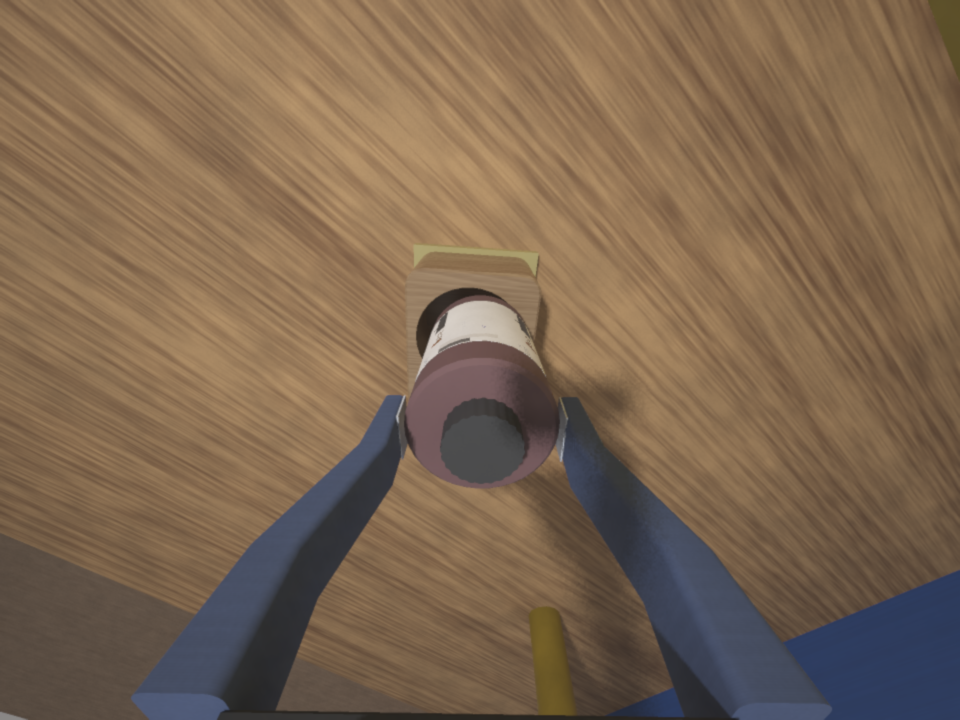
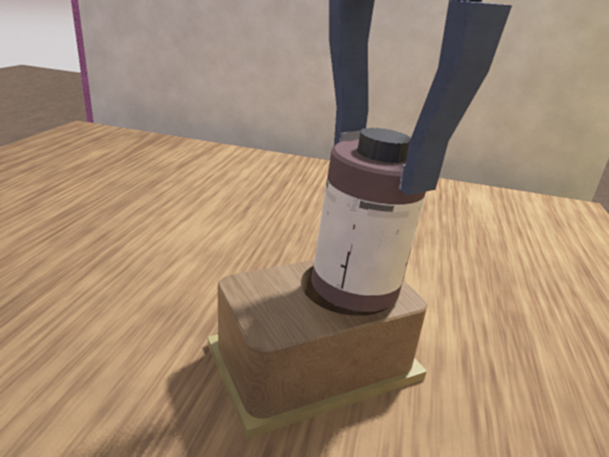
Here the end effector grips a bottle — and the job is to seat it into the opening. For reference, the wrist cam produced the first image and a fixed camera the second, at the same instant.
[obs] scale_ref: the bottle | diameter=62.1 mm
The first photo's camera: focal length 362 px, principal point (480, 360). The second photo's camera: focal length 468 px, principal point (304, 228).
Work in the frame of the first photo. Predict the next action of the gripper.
Swing the bottle's tail end 2° farther from the camera, pivoting on its leading end. Move the bottle 7.2 mm left. Then slide it straight in.
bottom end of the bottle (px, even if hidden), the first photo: (480, 342)
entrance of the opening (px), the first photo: (469, 339)
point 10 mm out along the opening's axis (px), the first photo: (468, 346)
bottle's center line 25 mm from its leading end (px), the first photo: (480, 358)
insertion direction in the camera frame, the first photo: [0.01, -0.44, 0.90]
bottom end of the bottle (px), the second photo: (354, 286)
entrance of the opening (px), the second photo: (348, 285)
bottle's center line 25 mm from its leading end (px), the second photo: (361, 255)
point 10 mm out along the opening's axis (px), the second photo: (350, 273)
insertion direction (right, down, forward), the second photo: [-0.08, 0.88, 0.46]
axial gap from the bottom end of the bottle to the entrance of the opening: 3.8 mm
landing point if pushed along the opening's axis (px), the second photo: (354, 290)
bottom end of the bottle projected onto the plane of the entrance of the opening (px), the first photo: (480, 340)
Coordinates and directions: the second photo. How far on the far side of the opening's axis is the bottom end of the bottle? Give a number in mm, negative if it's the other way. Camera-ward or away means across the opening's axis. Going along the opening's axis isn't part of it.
-5.6
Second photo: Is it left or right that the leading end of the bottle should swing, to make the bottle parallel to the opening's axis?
right
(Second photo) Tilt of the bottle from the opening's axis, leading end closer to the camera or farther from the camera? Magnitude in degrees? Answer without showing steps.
1° closer
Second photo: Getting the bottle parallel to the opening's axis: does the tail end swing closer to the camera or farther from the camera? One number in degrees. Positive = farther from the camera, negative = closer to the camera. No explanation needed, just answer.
-1
